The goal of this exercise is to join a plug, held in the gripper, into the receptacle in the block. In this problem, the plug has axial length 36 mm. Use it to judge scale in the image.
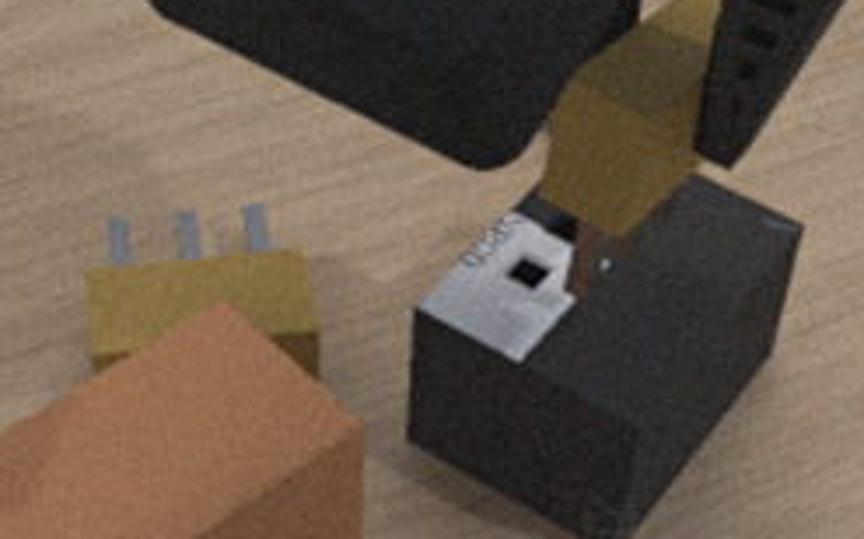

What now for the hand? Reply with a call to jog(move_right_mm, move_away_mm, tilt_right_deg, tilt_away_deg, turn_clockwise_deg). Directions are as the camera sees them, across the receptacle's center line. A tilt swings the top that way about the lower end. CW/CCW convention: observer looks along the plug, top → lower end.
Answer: jog(-8.1, 18.1, -5, -8, 0)

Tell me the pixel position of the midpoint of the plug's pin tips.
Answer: (620, 252)

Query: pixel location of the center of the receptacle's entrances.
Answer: (570, 226)

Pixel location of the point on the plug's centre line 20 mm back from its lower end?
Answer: (650, 140)

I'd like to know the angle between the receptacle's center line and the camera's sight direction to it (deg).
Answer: 46.3

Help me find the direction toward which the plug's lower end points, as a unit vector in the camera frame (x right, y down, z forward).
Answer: [-0.18, 0.76, 0.62]

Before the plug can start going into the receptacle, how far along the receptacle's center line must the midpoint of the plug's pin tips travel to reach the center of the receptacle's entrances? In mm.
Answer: 13.7 mm

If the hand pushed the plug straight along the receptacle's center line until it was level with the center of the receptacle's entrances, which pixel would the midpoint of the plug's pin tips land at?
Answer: (609, 316)
